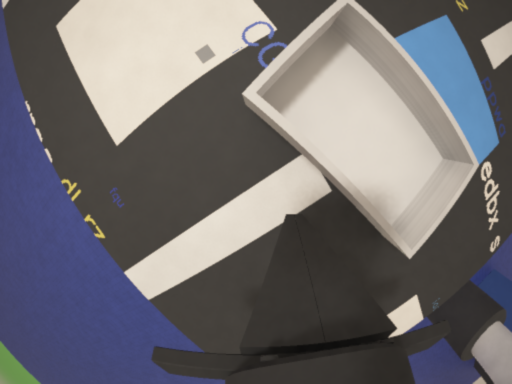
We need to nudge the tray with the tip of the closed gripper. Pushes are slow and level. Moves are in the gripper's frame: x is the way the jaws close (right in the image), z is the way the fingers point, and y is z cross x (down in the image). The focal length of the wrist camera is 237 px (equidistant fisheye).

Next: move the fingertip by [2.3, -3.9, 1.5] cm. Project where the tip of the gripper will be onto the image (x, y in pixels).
[336, 145]

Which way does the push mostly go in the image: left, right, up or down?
up

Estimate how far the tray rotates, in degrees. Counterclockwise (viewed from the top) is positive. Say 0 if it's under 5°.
-6

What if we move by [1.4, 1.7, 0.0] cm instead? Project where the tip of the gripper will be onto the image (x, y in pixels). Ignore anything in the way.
[312, 241]
